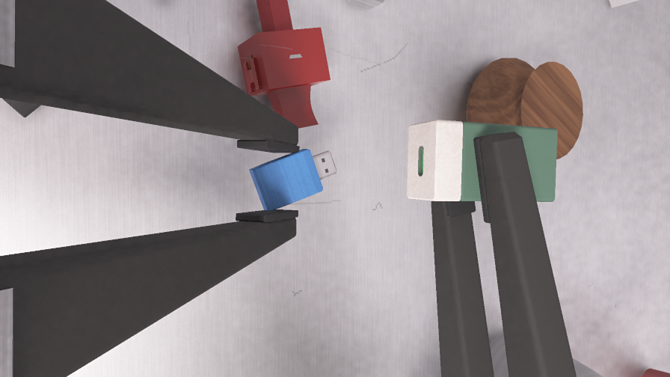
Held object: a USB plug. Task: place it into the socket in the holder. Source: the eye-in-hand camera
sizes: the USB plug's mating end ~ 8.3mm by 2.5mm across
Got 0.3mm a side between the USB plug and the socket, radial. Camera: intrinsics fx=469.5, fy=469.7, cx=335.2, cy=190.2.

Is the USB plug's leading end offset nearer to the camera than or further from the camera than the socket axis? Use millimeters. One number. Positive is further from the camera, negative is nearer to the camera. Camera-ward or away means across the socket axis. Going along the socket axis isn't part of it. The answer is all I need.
31.7

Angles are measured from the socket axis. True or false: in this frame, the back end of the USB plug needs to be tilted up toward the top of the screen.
True

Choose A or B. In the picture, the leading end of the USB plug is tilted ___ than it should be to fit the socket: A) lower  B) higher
B

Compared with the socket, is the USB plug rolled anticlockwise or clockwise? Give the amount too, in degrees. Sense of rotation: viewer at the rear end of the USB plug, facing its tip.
clockwise, 2.5 degrees

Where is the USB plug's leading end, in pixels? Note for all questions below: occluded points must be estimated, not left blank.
(332, 162)

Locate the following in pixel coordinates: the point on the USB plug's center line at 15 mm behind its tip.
(291, 177)

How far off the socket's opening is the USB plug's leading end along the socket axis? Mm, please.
15.0 mm

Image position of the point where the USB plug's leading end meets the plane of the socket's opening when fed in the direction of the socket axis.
(373, 163)

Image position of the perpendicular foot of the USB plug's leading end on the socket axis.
(371, 159)

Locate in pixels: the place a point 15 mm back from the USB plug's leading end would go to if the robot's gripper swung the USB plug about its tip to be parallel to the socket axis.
(288, 160)

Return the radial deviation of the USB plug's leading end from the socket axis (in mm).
31.7 mm
